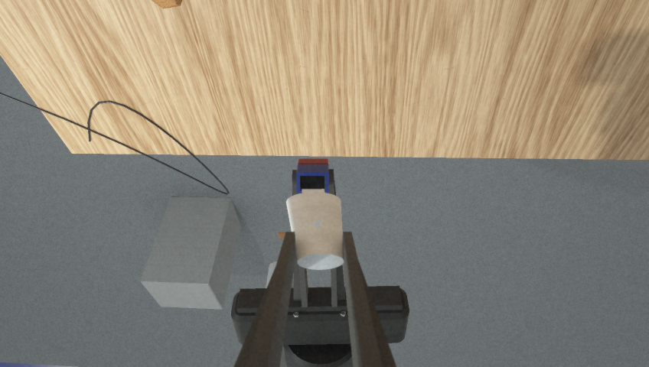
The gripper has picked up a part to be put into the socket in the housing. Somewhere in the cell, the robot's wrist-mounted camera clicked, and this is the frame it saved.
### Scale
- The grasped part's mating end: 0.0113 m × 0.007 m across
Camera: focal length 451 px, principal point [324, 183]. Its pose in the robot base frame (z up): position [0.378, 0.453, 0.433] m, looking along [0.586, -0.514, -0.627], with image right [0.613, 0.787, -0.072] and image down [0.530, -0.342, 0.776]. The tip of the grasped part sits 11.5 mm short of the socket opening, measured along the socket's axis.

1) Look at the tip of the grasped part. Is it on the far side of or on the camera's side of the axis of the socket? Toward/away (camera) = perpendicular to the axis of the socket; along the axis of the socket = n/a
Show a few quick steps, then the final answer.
Leading end at [312, 195], socket at [312, 183]
Gap along the axis ≈ 11.5 mm
Pushed straight in, it lands at [313, 186]
Its miss has a component of 3.3 px away from the camera
Scale that way ≈ 1.73 px/mm
Offset = 3.3 / 1.73 = 1.9 mm
Answer: Far side

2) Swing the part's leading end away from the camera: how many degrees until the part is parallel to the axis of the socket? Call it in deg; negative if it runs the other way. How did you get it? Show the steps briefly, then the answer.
If it were straight, the part would be seen about 23° from end-on
It's seen about 16° from end-on
Its back end leans 23 - 16 = 7° towards the camera, so its leading end points away from the camera
Answer: -7

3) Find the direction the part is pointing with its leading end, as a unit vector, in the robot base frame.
[0.41, -0.46, -0.79]

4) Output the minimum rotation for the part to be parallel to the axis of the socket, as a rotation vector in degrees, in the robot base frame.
[7, 5, 1]

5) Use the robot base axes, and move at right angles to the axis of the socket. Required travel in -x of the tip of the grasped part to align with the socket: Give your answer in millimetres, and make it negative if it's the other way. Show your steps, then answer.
Move right ≈ -0.4 mm, along [0.65, 0.76, -0.05]
Move away from the camera ≈ -1.9 mm, along [0.68, -0.55, 0.49]
x: -0.4 × 0.65 + -1.9 × 0.68 = -1.6 mm
Answer: 1.6

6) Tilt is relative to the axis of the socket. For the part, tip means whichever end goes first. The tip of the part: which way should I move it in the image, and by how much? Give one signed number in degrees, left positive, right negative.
-2°

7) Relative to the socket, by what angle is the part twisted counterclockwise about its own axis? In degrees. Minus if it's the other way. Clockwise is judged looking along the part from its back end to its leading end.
0

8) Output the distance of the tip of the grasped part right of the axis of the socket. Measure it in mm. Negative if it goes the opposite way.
0.4

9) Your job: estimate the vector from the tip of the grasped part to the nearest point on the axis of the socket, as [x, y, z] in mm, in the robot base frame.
[-1.5, 0.7, -0.9]

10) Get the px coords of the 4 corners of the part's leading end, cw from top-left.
[302, 189], [323, 189], [323, 201], [302, 201]

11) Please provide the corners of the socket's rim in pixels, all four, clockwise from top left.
[300, 176], [324, 176], [324, 190], [300, 190]

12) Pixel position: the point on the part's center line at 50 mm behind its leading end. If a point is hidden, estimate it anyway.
[316, 228]

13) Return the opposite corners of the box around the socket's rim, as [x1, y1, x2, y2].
[300, 176, 324, 190]

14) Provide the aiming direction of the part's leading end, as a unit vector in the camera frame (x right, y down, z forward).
[-0.06, -0.24, 0.97]
